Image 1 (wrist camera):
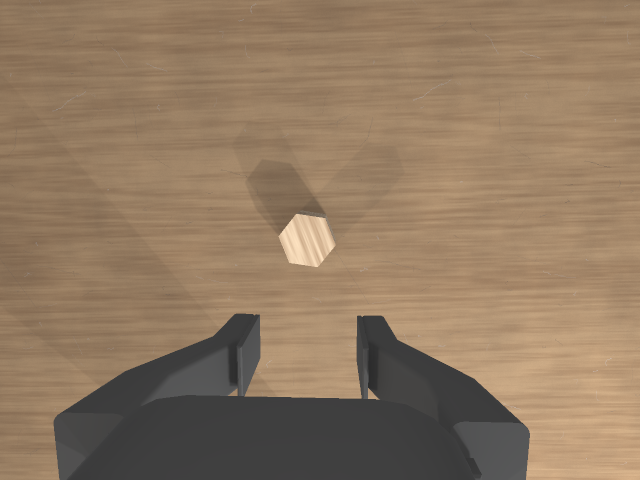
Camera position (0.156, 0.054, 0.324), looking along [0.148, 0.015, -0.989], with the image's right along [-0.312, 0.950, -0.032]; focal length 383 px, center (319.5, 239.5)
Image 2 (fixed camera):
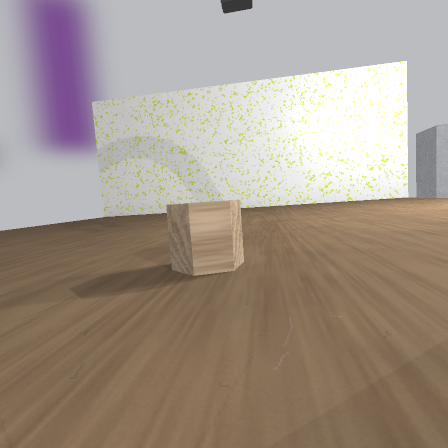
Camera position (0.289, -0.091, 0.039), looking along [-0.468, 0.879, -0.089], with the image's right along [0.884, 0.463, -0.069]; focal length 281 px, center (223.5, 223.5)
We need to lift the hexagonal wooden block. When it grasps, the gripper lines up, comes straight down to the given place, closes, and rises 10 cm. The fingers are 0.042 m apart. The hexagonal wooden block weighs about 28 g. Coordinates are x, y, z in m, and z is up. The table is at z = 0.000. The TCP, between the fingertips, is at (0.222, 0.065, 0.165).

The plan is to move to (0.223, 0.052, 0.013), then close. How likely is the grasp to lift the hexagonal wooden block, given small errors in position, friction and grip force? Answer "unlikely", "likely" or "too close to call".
too close to call

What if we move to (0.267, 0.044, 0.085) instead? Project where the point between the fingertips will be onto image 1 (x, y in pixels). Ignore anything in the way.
(264, 340)

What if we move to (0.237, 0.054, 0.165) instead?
(274, 359)

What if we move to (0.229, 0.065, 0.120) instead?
(309, 315)

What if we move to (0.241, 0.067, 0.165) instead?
(299, 376)

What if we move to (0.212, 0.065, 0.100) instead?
(320, 278)

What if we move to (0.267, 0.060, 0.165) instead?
(268, 423)

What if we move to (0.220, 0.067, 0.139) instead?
(317, 314)

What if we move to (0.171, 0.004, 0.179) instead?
(195, 178)
